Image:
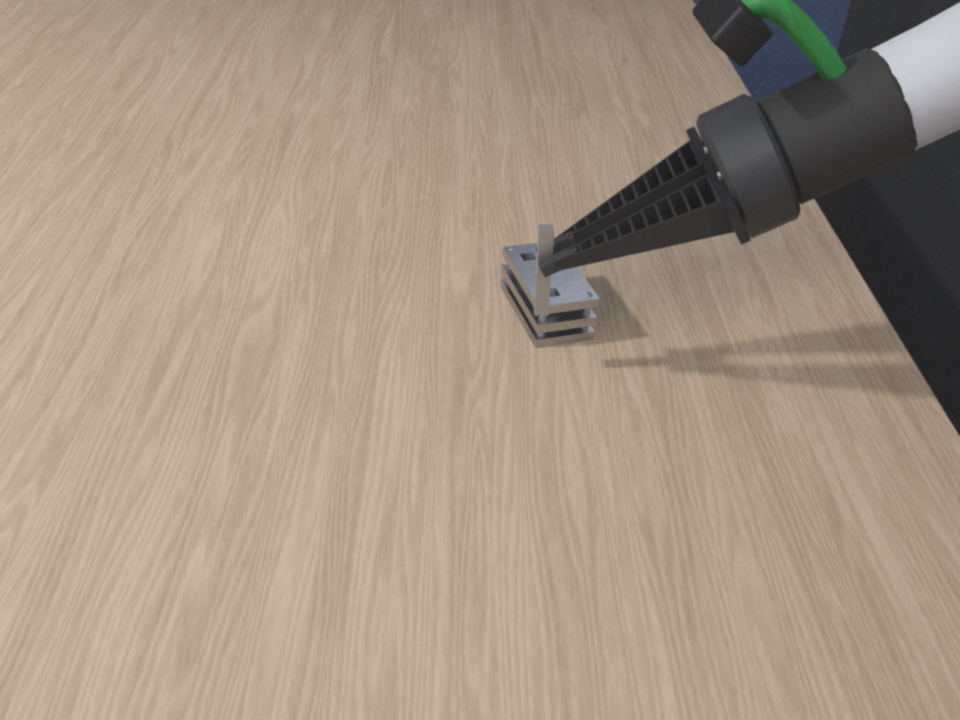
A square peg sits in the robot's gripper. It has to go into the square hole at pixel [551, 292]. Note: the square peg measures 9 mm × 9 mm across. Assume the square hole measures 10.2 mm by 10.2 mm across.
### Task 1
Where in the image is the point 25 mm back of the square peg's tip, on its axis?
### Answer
(543, 279)
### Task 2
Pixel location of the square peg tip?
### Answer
(541, 311)
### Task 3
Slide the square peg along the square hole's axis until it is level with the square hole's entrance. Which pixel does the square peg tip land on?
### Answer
(539, 324)
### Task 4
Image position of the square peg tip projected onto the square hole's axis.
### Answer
(552, 279)
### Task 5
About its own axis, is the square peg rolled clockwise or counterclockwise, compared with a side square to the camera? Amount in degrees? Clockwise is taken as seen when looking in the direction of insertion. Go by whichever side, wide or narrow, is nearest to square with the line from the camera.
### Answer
Can't tell exactly from this view: somewhere between 12° clockwise and 22° counterclockwise. I'd look again from closer, or from another side.
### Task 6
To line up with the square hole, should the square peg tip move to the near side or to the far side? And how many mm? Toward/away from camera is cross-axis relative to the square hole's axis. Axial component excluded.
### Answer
40.3 mm to the far side
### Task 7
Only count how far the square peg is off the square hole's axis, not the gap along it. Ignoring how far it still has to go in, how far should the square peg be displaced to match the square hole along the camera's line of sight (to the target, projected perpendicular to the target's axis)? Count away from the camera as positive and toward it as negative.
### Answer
+40.3 mm
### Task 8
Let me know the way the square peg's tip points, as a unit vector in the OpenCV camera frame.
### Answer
[-0.02, 0.80, 0.60]
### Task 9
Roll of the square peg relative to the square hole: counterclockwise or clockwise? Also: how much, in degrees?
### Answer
Unclear from this view: probably between 41° clockwise and 7° clockwise. I'd look again from closer, or from another side.
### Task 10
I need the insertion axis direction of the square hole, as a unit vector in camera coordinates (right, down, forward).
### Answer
[-0.04, 0.80, 0.60]
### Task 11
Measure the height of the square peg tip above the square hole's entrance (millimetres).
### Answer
10.5
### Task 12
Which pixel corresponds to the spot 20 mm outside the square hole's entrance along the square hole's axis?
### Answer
(553, 268)
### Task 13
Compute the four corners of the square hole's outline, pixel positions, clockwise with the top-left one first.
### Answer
(541, 289), (555, 287), (560, 295), (546, 297)
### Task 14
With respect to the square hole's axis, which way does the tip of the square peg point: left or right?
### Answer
right
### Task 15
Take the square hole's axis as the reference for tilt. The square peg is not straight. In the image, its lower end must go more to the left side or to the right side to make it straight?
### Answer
left
